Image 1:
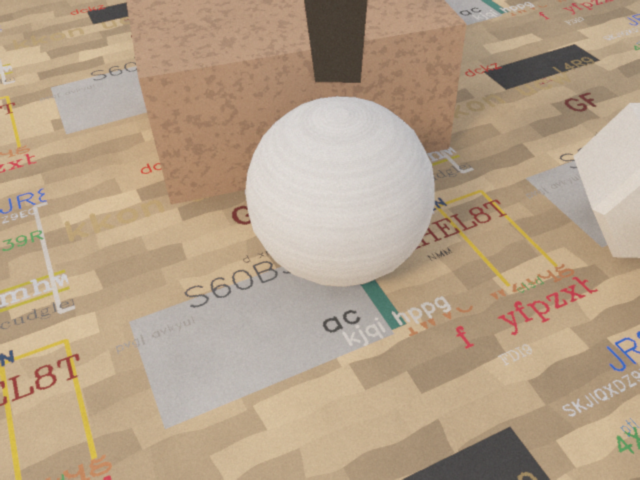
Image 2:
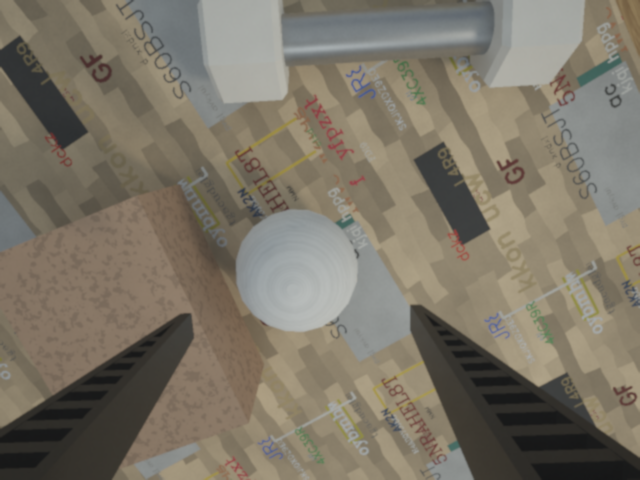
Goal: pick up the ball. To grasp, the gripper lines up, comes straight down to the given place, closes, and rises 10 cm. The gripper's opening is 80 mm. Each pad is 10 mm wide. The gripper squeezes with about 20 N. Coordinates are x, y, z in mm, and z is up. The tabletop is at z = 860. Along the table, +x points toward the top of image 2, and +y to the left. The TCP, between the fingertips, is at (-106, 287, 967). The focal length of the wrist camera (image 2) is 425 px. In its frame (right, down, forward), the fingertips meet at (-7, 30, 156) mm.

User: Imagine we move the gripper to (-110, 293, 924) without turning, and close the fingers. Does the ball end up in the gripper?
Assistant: No
